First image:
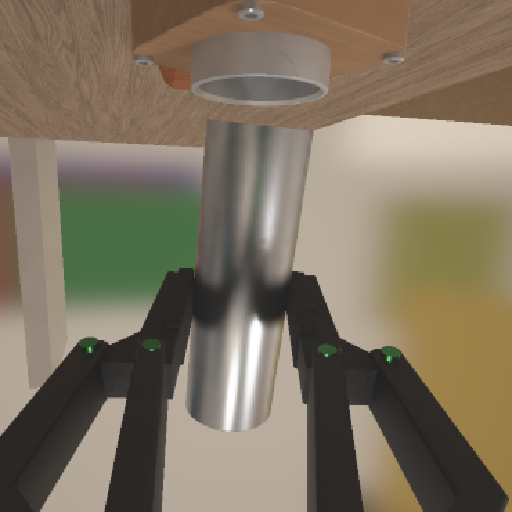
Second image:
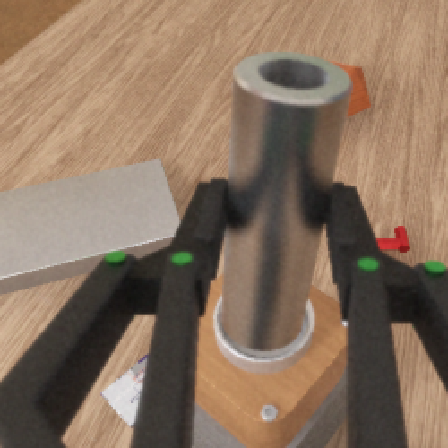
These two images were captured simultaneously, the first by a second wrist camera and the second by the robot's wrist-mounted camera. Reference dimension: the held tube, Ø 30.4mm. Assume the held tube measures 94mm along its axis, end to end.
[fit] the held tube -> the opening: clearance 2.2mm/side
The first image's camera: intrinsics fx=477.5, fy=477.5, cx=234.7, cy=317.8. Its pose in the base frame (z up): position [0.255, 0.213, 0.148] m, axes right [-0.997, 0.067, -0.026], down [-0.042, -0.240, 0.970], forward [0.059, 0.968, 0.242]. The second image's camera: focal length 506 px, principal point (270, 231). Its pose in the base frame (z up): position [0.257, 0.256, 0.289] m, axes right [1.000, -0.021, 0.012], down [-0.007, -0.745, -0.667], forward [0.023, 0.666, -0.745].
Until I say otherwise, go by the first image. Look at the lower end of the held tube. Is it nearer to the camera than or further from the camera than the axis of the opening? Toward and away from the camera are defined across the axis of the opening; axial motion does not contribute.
Nearer
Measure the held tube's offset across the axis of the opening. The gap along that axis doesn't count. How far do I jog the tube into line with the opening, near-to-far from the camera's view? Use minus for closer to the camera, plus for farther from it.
+7 mm
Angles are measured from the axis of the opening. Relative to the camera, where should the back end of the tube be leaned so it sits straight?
Toward the camera
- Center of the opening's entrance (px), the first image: (259, 93)
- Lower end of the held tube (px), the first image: (260, 125)
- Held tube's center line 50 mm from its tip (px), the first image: (241, 291)
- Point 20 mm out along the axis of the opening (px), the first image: (256, 164)
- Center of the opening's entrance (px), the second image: (264, 315)
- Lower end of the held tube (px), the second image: (262, 317)
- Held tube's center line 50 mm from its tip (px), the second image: (276, 211)
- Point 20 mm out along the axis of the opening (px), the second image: (264, 285)
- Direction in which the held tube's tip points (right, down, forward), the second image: [-0.09, 0.76, 0.64]
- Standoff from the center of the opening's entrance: 1.0 cm
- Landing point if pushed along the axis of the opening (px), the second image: (262, 330)
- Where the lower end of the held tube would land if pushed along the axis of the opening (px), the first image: (261, 87)
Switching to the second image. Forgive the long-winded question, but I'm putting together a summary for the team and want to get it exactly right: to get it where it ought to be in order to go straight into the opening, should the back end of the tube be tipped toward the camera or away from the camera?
Toward
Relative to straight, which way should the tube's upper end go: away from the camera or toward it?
Its upper end should go toward the camera.
